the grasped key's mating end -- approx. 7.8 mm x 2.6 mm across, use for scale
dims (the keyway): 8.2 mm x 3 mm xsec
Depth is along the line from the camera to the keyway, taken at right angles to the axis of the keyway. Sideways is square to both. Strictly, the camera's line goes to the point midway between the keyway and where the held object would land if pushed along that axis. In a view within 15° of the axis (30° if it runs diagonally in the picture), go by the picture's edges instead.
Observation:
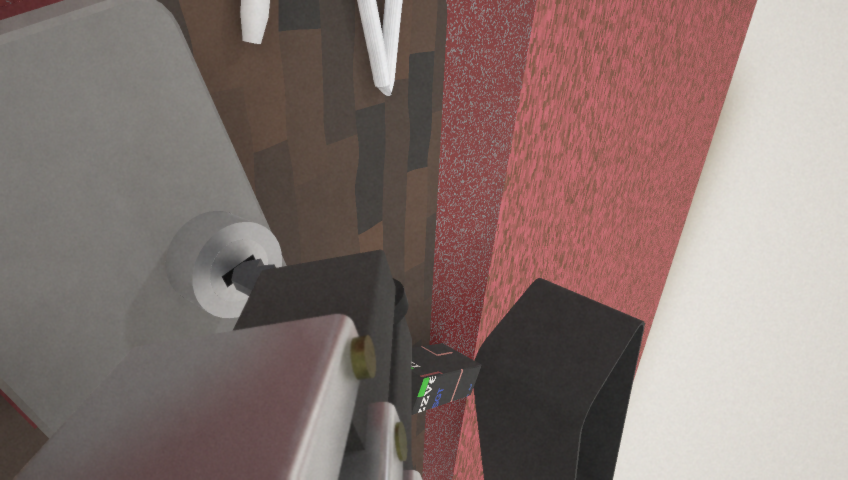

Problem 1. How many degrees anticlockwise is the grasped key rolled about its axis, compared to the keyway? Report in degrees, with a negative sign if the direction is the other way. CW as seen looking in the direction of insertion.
0.0
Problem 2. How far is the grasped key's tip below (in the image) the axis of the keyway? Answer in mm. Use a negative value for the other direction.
-0.2
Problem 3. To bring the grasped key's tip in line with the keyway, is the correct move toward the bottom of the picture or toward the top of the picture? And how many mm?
0.2 mm down
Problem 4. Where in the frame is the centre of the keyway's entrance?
[240, 270]
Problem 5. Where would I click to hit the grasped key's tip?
[240, 269]
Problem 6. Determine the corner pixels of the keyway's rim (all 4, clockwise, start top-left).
[221, 276], [252, 253], [258, 264], [227, 287]
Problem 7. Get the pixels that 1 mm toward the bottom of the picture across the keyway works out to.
4.8
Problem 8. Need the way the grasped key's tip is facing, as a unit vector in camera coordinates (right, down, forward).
[-0.76, -0.23, 0.61]
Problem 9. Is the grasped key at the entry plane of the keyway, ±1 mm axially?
Yes
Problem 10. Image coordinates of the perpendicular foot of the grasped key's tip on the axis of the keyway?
[240, 270]
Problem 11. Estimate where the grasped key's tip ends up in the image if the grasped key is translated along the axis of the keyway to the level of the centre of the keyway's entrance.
[240, 269]
